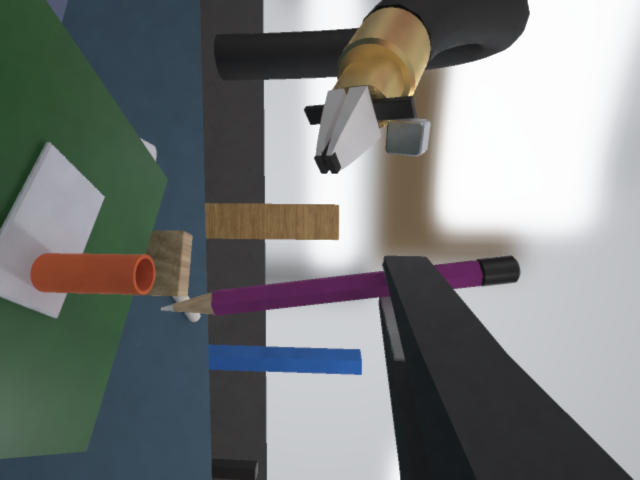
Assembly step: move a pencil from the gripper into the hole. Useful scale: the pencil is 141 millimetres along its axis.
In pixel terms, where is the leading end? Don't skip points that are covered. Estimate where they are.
x=161, y=309

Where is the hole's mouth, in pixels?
x=144, y=274

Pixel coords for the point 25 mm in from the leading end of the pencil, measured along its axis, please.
x=220, y=302

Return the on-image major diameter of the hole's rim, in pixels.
33

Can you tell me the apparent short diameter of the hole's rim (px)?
18

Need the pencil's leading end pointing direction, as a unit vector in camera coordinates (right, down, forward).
[-0.99, 0.12, 0.06]

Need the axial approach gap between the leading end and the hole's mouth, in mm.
7

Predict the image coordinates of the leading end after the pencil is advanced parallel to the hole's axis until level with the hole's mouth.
x=144, y=308

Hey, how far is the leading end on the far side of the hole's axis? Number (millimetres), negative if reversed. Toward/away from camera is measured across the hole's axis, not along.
2

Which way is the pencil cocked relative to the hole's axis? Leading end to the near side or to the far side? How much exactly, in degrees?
2° to the far side

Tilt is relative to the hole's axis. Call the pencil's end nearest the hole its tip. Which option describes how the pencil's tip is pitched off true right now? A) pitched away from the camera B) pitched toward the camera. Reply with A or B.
A

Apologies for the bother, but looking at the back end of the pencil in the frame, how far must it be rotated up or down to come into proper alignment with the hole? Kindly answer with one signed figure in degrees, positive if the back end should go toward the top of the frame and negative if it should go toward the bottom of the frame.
-8°

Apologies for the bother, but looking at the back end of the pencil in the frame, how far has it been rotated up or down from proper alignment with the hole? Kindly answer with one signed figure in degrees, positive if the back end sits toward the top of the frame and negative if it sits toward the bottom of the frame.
+8°
